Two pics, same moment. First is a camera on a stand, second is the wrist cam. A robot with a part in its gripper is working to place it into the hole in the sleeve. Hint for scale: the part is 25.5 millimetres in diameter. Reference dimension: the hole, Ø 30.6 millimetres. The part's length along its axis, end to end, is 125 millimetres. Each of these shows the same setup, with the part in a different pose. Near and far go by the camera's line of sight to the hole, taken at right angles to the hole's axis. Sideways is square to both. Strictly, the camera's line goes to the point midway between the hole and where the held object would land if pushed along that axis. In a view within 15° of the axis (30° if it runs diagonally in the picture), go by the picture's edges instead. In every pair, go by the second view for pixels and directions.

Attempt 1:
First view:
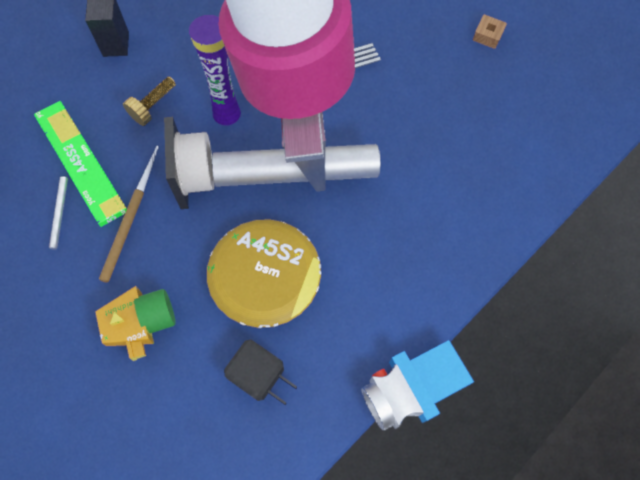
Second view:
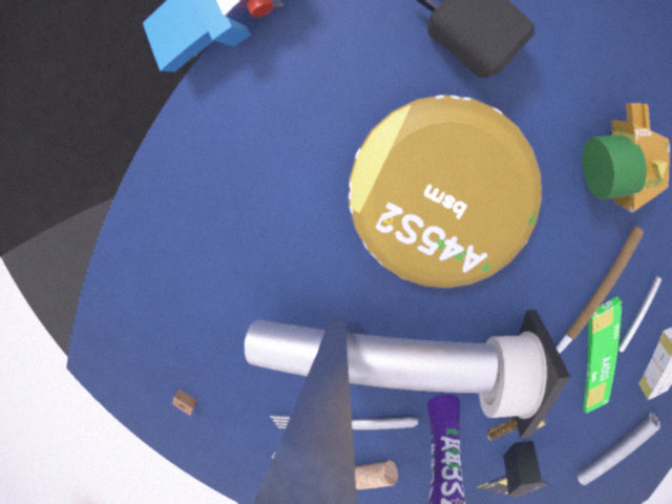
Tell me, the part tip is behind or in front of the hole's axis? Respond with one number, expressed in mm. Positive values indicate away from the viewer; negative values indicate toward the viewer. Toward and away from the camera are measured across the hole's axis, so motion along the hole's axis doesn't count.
-7.1

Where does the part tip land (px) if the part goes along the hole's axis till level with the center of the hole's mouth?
(494, 368)

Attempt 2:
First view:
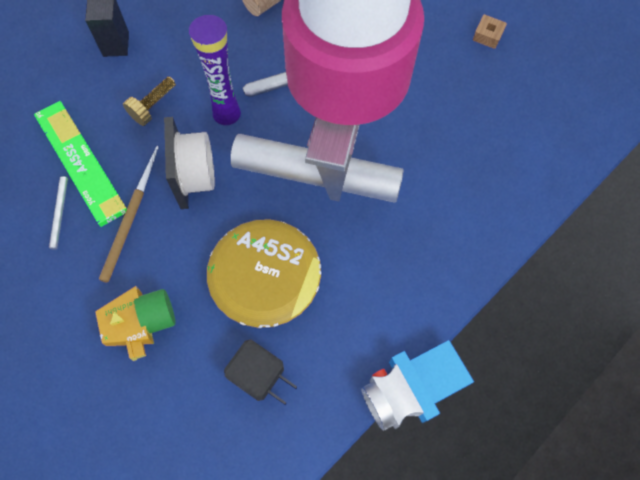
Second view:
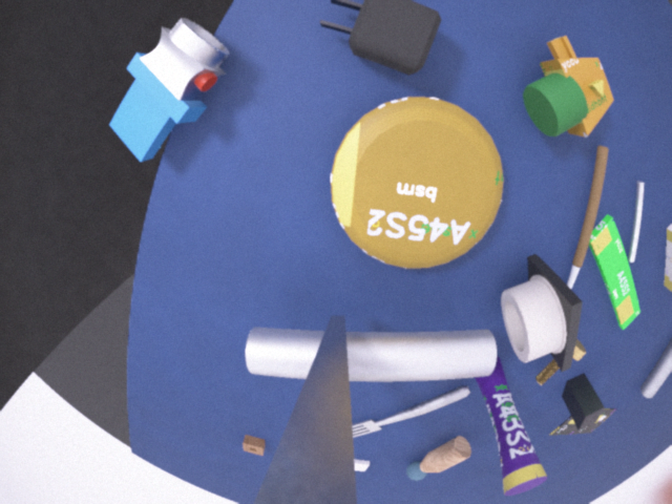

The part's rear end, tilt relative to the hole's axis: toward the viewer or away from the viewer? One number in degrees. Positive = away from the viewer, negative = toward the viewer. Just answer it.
-16.3

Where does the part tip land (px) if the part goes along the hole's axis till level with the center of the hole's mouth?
(521, 339)

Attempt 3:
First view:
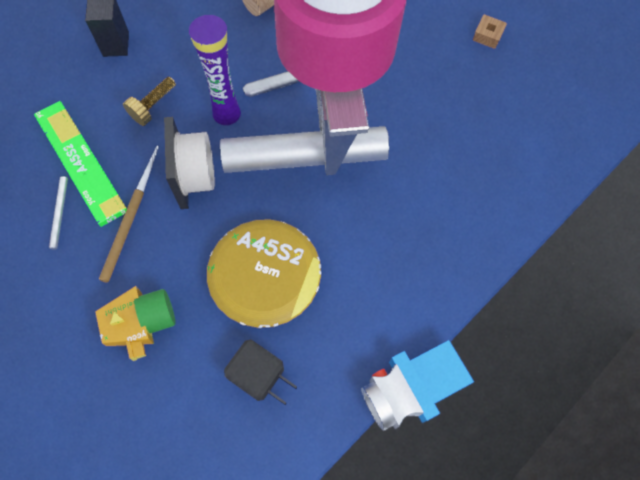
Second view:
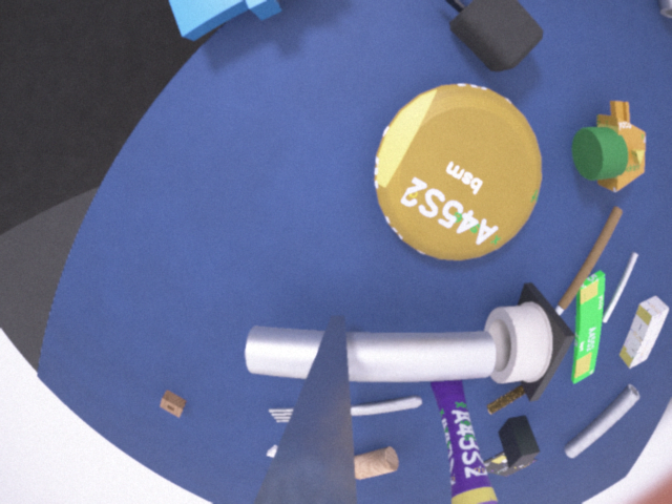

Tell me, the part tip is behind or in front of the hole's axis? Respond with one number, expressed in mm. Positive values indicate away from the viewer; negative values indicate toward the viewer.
-4.2

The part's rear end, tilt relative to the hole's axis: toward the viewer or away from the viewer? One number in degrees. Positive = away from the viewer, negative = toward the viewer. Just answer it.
-0.8

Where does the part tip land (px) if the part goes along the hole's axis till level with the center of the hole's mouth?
(501, 352)

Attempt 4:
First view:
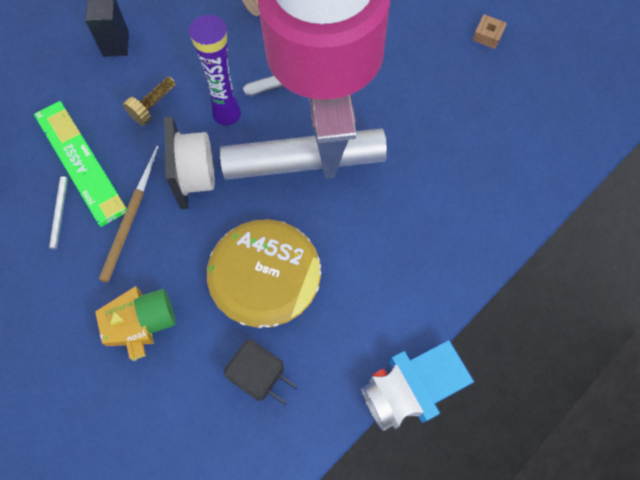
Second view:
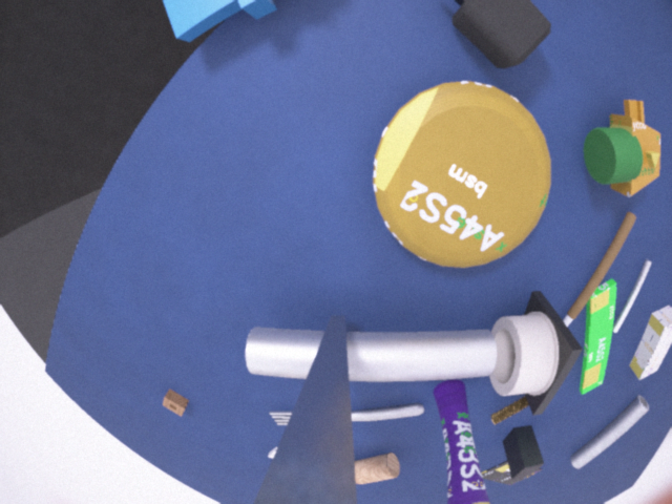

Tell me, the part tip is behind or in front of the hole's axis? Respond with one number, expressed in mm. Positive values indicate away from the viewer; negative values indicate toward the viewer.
0.7

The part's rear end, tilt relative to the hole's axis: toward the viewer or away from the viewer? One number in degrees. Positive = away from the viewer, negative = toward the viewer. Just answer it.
-1.9

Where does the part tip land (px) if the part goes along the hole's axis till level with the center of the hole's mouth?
(502, 351)

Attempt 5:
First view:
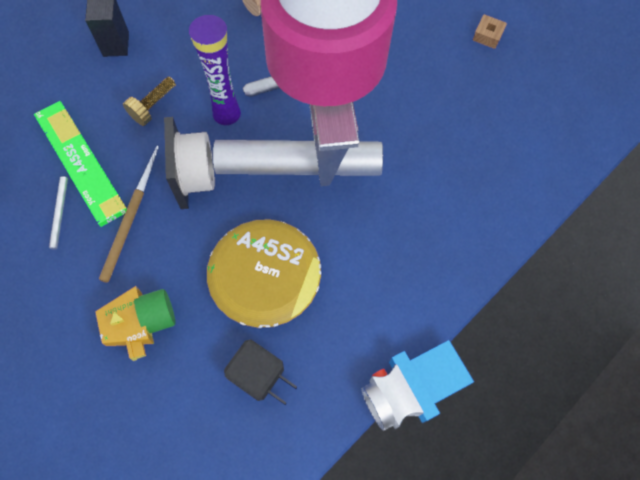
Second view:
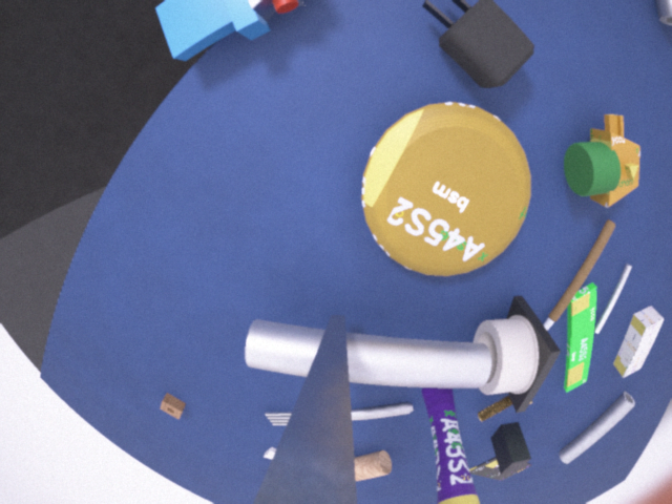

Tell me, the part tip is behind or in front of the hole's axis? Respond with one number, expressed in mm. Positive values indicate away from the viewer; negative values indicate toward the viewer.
-4.1

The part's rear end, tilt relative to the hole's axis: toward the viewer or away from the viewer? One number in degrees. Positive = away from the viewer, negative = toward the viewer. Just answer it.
-5.8

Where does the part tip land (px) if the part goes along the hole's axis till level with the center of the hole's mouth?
(488, 364)
